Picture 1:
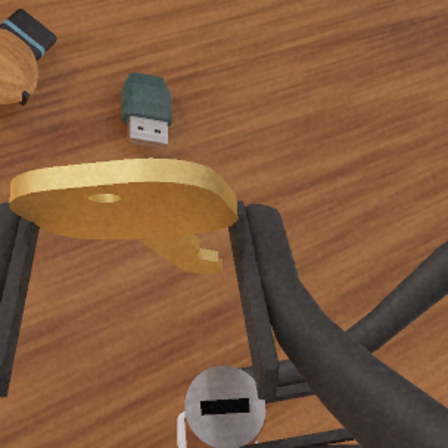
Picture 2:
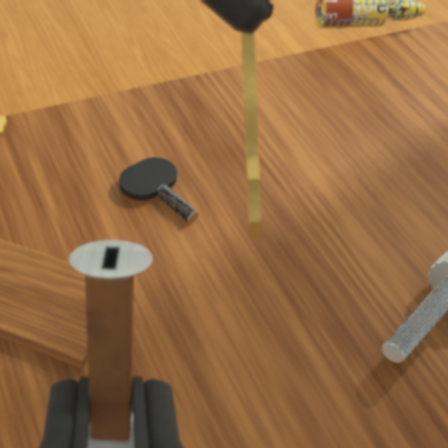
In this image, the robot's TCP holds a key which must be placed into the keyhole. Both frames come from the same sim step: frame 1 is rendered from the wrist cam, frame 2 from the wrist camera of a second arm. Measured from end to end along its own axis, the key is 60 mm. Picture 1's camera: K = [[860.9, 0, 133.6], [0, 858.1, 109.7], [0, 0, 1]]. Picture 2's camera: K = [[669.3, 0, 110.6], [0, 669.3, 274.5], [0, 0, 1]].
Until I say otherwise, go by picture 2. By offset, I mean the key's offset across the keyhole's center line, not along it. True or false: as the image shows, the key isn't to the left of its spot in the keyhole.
True
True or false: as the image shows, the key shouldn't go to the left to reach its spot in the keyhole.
False
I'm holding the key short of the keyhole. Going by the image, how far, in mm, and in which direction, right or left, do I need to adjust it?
23.3 mm, left
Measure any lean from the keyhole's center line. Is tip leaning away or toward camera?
toward
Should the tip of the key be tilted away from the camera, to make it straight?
Yes
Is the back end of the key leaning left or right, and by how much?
Left, 6°
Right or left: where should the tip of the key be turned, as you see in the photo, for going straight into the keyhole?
left
